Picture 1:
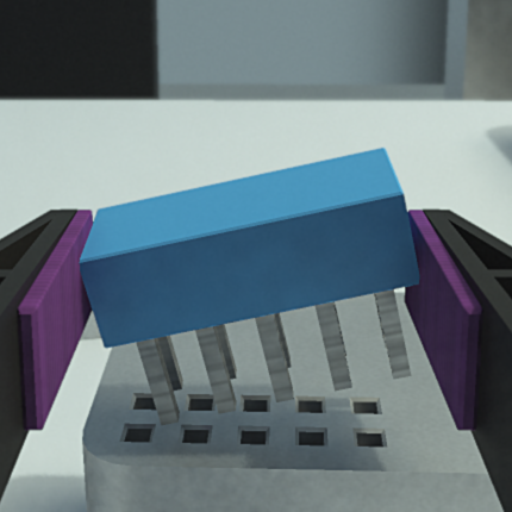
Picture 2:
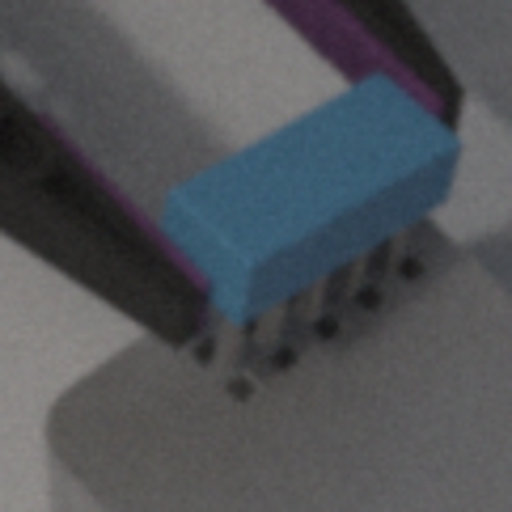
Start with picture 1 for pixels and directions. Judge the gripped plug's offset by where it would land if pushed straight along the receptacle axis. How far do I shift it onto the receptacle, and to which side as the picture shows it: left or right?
4.1 mm to the left

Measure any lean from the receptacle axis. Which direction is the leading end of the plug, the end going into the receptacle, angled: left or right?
right

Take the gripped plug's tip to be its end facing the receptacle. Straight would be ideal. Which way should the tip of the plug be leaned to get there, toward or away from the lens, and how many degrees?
Toward the lens, 2°

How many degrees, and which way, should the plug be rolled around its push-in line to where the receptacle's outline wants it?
2° clockwise.

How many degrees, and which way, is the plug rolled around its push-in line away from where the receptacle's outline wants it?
2° counterclockwise.

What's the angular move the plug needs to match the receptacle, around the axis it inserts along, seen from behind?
2 degrees clockwise
